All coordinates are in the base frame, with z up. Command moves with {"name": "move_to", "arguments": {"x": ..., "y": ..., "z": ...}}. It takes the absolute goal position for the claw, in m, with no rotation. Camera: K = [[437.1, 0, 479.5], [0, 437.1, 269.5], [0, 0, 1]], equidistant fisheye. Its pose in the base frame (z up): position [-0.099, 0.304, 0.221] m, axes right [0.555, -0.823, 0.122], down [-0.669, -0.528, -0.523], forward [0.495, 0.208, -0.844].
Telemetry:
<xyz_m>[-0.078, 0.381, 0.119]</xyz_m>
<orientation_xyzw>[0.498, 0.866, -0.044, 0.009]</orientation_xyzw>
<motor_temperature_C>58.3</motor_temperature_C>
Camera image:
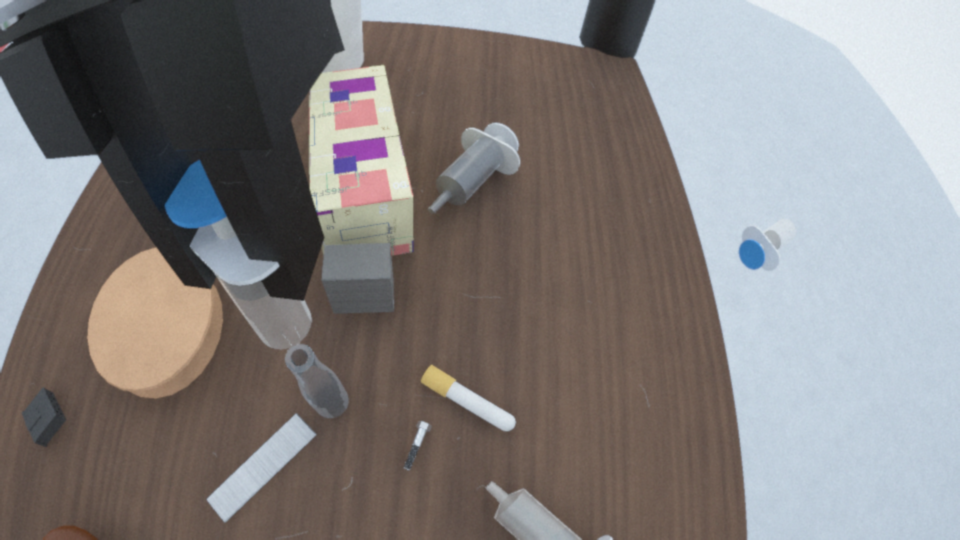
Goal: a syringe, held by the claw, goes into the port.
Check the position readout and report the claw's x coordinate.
-0.078

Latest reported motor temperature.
58.3 C
